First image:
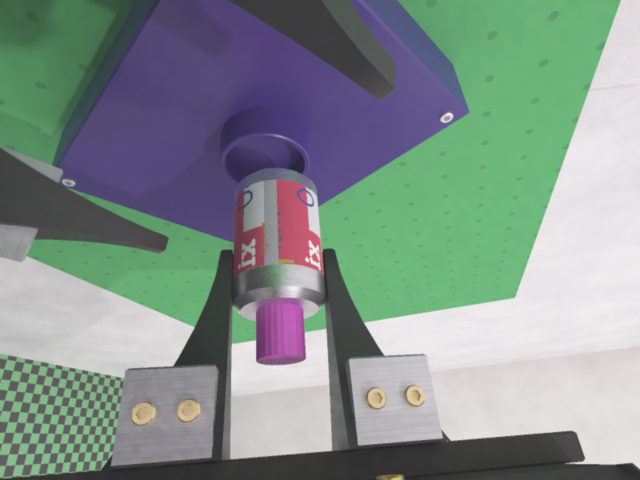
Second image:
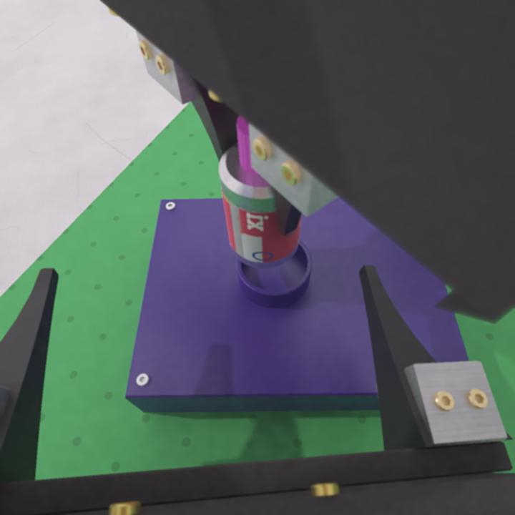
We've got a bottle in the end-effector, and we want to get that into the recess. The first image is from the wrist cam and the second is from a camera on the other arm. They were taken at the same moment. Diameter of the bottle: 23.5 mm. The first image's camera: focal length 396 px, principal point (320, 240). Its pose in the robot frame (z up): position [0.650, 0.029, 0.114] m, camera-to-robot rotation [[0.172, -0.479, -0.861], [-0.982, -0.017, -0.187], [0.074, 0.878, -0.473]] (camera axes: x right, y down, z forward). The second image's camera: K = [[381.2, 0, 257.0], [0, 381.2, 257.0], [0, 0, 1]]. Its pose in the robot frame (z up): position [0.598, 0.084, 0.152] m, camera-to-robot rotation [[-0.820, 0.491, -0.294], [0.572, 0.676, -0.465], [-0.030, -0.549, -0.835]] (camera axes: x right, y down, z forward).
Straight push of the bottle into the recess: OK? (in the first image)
No. Shift the bottle 3 mm to the left and 2 mm away from the viewer. Then push it straight in.
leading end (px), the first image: (276, 188)
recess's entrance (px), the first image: (265, 166)
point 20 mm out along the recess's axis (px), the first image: (266, 221)
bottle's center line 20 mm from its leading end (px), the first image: (278, 248)
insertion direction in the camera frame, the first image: [-0.07, -0.88, 0.47]
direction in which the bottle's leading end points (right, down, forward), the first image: [-0.07, -0.88, 0.47]
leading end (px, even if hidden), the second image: (264, 242)
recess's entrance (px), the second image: (274, 261)
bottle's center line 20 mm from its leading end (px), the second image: (263, 204)
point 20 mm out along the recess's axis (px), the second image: (274, 227)
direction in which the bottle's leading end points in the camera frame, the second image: [0.03, 0.55, 0.84]
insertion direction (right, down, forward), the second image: [0.03, 0.55, 0.84]
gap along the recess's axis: 10 mm
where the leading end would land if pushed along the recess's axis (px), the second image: (264, 258)
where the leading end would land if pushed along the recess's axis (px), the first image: (275, 162)
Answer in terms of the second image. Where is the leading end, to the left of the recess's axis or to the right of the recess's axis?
left
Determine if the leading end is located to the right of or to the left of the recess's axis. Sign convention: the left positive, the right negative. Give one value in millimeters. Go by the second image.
3
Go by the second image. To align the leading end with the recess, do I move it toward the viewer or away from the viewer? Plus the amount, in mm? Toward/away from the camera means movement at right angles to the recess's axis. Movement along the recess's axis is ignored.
1 mm toward
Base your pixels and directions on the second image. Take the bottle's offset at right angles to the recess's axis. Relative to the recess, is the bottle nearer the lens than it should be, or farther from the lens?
Farther
